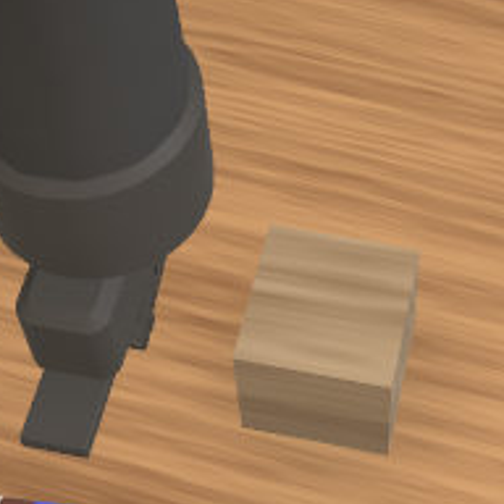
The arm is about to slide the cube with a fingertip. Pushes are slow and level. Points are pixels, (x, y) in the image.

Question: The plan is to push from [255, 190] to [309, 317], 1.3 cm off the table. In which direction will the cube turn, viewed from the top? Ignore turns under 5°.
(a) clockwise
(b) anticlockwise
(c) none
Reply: b
